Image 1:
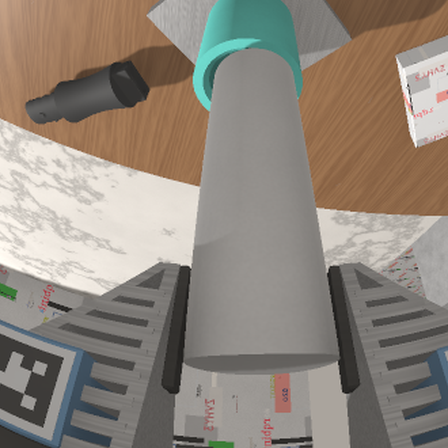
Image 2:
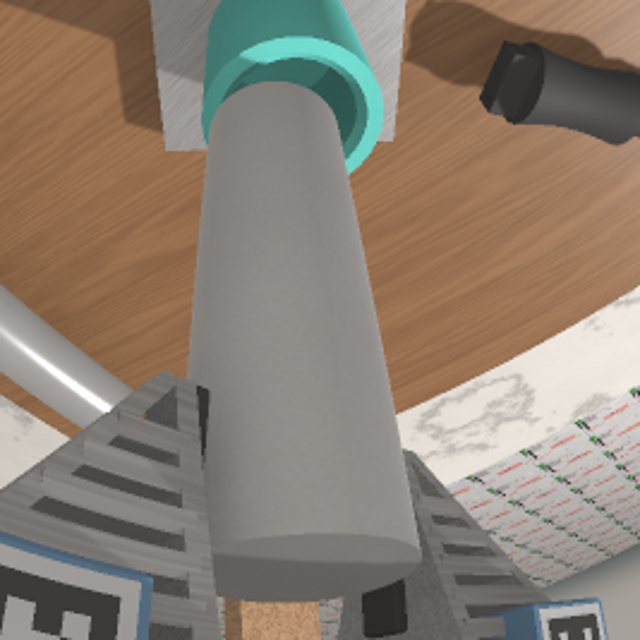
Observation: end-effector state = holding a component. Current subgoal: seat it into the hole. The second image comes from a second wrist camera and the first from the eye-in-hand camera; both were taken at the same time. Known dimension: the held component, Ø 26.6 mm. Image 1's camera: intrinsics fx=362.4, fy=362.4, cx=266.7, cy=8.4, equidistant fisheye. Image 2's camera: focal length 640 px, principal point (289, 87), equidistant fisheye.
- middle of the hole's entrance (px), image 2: (293, 121)
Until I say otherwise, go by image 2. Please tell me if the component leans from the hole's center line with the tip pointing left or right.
right
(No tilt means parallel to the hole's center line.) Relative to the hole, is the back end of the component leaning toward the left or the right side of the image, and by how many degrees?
Toward the left side, 2 degrees
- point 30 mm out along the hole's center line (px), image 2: (309, 212)
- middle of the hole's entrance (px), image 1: (247, 85)
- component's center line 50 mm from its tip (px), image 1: (256, 209)
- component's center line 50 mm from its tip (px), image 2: (284, 329)
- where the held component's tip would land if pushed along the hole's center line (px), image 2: (273, 129)
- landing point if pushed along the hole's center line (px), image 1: (254, 76)
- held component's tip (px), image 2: (274, 138)
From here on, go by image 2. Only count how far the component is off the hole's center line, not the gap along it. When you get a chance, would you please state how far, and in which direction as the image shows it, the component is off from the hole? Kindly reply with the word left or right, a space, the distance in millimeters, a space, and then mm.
left 4.5 mm
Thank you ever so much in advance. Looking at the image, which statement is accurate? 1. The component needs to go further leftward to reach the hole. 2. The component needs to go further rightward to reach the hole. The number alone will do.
2
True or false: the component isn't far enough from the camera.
False
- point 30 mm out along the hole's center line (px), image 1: (245, 150)
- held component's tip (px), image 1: (254, 82)
